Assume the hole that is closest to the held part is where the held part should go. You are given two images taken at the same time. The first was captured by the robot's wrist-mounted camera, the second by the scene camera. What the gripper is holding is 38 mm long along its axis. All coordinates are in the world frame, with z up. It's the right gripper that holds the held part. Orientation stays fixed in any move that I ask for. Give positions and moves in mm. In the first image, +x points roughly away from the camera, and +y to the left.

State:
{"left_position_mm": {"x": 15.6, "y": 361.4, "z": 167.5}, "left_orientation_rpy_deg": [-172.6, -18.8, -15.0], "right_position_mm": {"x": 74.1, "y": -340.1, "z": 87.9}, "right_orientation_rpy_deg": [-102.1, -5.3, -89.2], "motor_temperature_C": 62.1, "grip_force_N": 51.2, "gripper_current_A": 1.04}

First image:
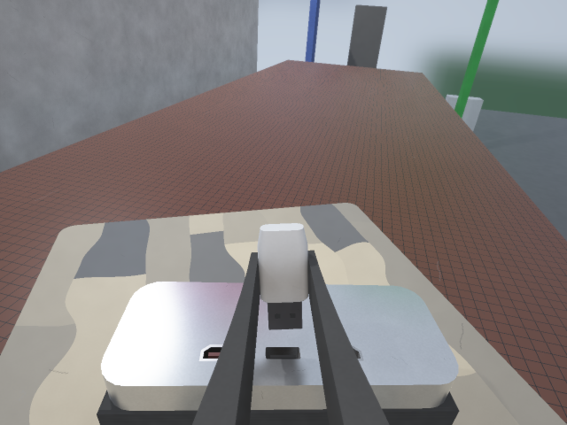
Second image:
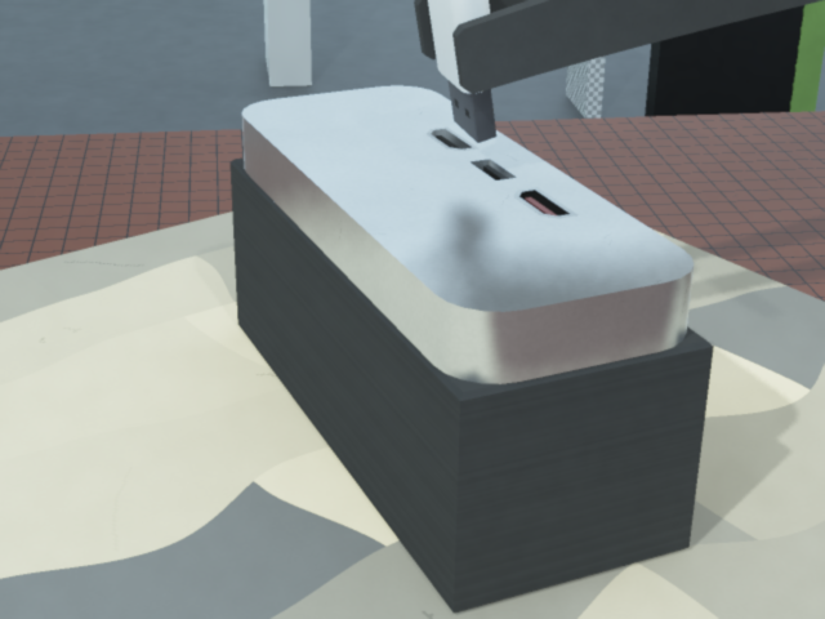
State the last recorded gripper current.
1.04 A
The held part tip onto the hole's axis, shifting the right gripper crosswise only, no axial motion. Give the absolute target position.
{"x": 69.9, "y": -339.7, "z": 87.9}
